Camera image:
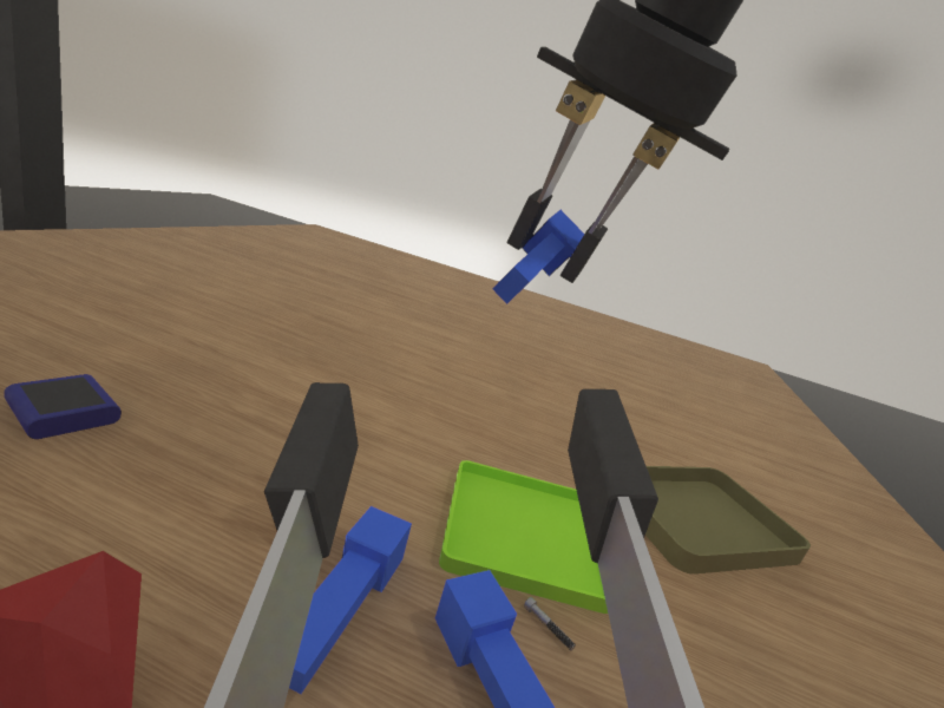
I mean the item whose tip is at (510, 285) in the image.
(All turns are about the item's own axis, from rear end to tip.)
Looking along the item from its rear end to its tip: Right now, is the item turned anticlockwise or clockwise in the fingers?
Anticlockwise
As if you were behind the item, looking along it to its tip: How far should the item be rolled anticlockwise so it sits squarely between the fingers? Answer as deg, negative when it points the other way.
-15
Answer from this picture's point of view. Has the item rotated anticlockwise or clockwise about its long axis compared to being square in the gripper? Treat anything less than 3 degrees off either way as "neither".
Clockwise
